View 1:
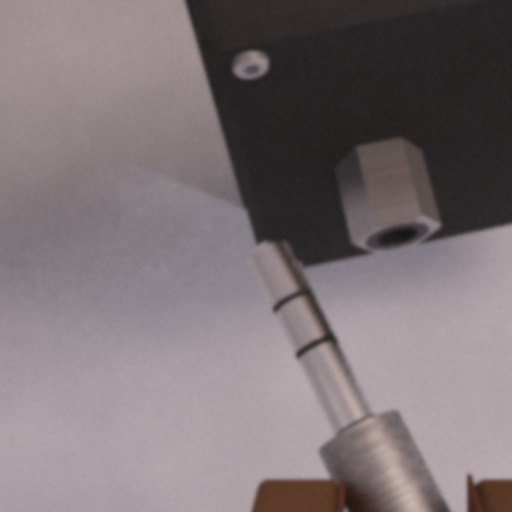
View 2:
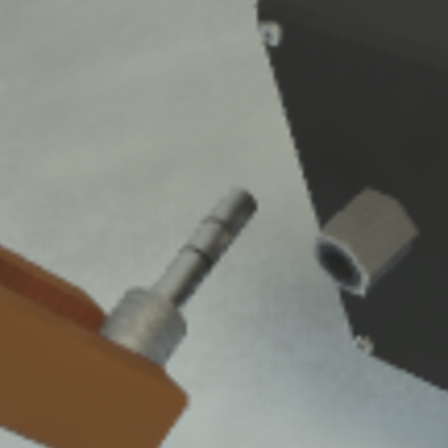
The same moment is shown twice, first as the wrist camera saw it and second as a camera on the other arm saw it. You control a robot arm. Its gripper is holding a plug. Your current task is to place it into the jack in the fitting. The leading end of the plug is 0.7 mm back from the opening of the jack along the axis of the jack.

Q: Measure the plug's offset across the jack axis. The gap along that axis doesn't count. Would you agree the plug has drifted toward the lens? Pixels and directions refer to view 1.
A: Yes
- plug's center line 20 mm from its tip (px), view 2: (186, 273)
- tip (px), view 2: (244, 197)
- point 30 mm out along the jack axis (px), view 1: (444, 425)
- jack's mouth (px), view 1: (397, 236)
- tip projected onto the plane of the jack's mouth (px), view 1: (264, 243)
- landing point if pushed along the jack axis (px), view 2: (247, 195)
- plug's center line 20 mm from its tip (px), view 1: (326, 367)
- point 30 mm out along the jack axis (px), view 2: (220, 377)
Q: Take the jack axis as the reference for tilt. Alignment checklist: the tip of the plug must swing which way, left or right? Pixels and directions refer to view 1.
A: right
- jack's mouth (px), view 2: (338, 265)
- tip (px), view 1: (265, 247)
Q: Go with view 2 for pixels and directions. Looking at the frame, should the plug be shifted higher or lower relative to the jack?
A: Lower
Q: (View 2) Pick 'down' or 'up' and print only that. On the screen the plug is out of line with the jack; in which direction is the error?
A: up
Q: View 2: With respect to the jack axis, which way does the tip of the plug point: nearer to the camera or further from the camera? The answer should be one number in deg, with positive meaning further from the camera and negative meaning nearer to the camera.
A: 10
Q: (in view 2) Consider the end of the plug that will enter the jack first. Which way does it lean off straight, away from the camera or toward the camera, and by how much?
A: Away from the camera, 10°
